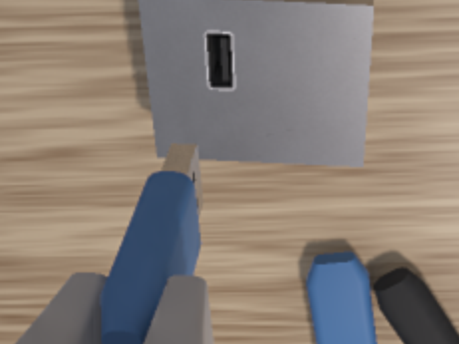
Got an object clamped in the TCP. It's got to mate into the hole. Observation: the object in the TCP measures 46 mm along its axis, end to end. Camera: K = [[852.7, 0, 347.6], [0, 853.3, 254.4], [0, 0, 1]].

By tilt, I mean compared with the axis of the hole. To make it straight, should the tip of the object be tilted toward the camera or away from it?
The tip should be tilted 2.3° toward the camera.
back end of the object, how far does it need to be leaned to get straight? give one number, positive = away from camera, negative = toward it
+2.3°
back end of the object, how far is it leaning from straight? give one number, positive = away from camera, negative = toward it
-2.3°
